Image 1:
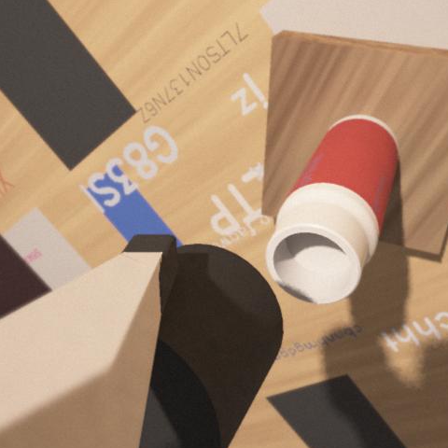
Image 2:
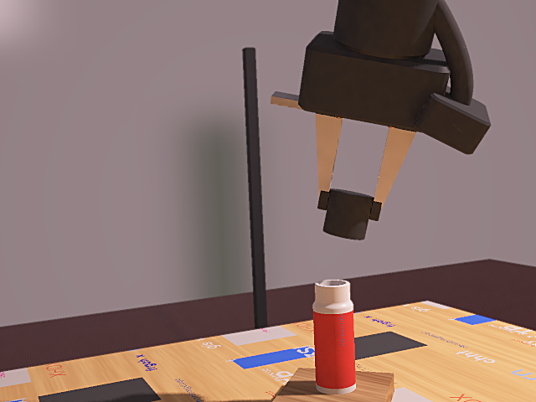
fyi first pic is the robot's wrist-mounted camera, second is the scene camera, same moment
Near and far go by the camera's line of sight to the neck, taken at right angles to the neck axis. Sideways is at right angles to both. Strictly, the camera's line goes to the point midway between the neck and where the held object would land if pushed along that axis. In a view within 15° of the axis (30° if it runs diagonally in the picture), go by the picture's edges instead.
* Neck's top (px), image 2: (332, 283)
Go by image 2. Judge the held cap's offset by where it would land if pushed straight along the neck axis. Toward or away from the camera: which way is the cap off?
Away from the camera
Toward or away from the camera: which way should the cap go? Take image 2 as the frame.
Toward the camera
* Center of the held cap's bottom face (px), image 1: (209, 316)
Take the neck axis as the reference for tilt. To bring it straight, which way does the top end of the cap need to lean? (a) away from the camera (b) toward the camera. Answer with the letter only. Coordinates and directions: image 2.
a
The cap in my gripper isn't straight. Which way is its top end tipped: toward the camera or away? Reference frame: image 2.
Toward the camera.
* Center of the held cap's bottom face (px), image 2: (343, 234)
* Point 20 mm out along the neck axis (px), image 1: (289, 318)
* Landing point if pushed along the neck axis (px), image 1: (262, 232)
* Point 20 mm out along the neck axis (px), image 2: (331, 254)
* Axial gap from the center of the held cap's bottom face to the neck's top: 32.6 mm
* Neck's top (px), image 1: (311, 266)
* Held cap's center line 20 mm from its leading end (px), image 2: (349, 207)
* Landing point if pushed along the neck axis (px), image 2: (345, 279)
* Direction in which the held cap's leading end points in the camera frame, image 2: [-0.18, 0.98, 0.12]
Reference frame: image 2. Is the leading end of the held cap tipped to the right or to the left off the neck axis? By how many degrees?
13° left
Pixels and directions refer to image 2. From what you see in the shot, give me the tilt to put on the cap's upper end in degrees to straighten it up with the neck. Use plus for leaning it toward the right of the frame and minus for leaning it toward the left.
-13°
